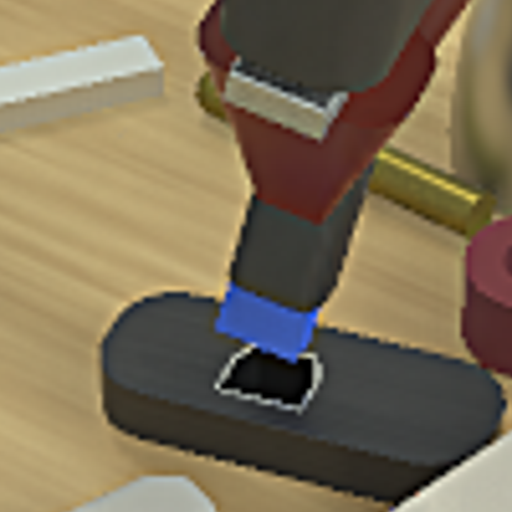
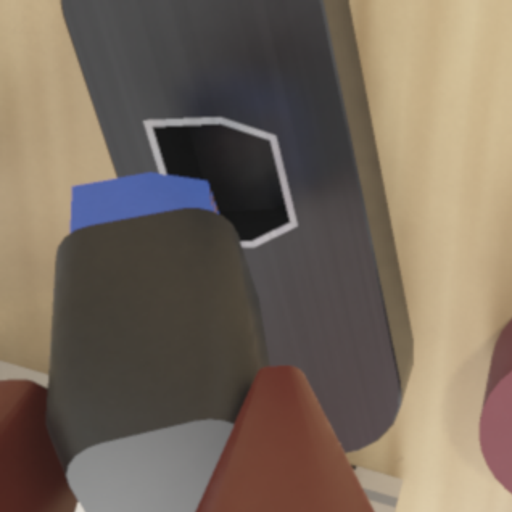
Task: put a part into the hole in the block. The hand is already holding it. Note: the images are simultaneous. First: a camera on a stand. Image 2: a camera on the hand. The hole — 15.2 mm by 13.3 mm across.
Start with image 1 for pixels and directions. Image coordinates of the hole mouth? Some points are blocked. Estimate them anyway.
(272, 374)
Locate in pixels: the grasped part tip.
(266, 333)
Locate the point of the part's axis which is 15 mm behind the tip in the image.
(289, 258)
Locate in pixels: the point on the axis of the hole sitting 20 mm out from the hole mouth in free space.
(272, 287)
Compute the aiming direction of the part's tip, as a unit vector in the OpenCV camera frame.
[-0.28, 0.80, 0.53]
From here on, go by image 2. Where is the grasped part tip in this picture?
(159, 231)
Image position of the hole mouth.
(225, 184)
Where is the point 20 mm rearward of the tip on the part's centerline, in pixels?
(166, 340)
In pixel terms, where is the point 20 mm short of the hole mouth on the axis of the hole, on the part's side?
(168, 257)
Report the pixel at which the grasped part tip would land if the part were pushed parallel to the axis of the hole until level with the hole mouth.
(196, 187)
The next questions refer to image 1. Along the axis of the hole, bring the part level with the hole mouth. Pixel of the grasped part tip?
(266, 387)
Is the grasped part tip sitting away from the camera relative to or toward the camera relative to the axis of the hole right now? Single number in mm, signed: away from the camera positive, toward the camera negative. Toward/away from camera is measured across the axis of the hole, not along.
-3.5
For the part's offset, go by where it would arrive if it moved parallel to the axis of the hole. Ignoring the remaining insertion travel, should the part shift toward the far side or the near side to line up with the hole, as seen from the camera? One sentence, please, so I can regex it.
It should shift toward the far side.
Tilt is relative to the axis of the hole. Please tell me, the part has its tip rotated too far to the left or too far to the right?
Too far to the left.
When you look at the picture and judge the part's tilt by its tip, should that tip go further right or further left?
The tip should go further right.
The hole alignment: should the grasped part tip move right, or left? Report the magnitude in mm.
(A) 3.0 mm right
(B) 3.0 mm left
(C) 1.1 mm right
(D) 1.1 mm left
C
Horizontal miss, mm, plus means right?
-1.1 mm
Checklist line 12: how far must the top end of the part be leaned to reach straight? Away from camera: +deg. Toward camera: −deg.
-13°
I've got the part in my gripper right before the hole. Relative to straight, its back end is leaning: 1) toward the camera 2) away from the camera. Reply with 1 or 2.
2
